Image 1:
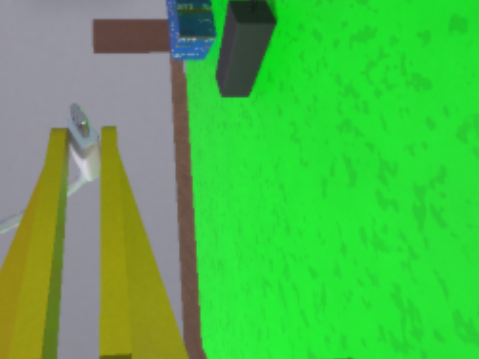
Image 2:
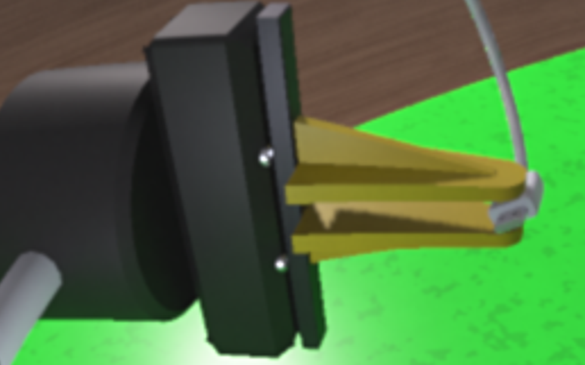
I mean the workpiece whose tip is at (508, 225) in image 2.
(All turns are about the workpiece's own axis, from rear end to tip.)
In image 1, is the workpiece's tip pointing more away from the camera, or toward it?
toward
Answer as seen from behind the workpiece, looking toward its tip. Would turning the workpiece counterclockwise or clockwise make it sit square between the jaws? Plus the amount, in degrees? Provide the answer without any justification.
28.7° counterclockwise
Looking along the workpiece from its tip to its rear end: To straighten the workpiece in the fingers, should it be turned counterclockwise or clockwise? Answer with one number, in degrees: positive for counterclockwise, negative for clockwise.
-28.7
